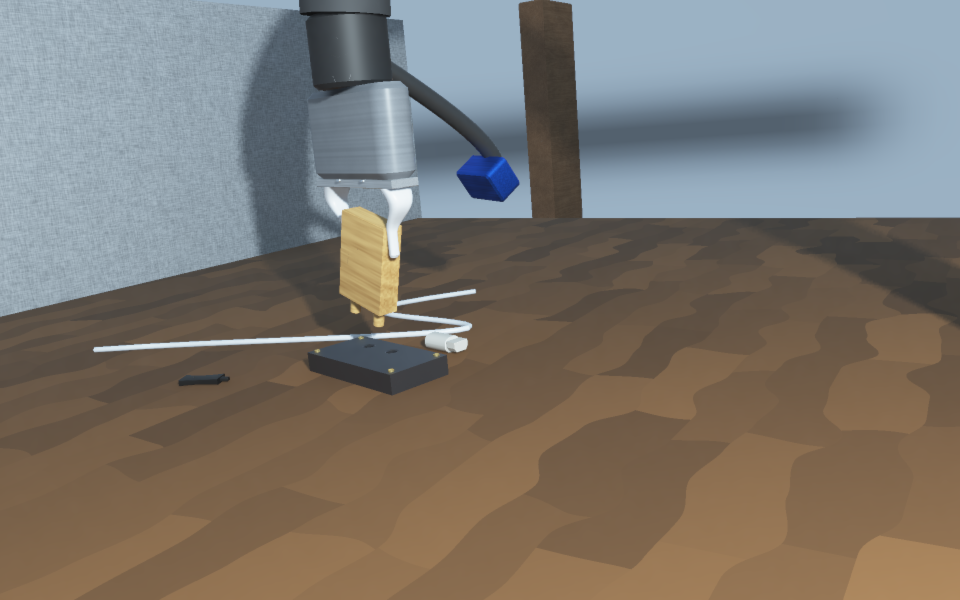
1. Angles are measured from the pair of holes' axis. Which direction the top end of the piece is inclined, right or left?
It is inclined to the right.
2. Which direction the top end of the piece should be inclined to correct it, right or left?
It should be inclined to the left.
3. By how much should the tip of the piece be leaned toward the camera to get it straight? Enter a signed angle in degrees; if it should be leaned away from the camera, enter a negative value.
12°
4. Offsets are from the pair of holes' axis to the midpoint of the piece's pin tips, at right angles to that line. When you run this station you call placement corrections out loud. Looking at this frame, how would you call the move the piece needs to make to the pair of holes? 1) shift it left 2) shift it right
2
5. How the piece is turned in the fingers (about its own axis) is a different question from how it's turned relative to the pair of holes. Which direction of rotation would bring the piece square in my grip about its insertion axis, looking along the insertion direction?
Clockwise
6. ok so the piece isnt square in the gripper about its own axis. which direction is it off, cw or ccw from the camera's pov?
ccw
